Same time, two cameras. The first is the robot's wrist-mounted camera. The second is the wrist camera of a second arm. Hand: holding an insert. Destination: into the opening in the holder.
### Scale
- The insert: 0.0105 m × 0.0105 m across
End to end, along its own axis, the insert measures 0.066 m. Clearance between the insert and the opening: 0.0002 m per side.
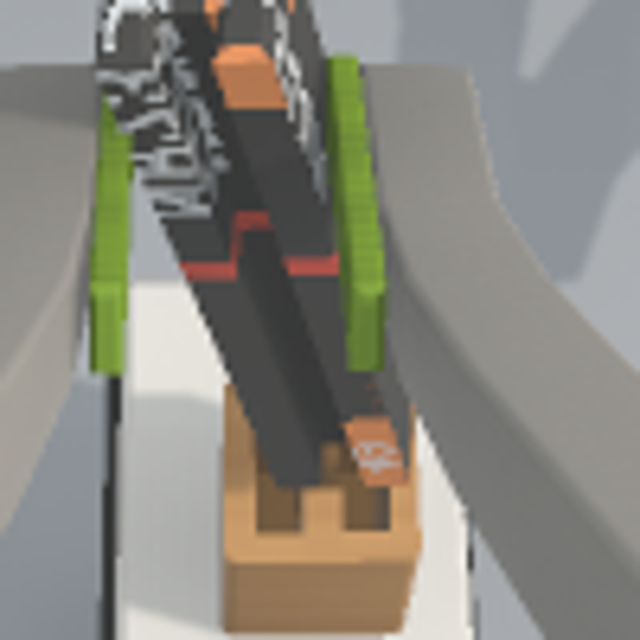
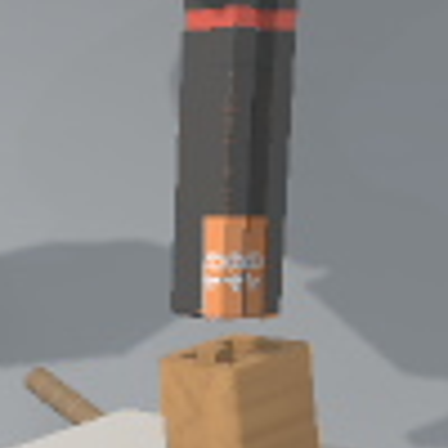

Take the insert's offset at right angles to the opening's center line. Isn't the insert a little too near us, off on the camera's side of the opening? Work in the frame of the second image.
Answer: Yes
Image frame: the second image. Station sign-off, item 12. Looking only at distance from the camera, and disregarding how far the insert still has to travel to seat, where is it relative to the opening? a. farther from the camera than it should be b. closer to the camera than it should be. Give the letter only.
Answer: b
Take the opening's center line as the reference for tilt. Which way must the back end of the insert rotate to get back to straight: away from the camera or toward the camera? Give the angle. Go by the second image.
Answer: Toward the camera, 7°
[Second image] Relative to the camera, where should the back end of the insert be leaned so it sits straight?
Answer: Toward the camera
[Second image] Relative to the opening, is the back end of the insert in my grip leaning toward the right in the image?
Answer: Yes
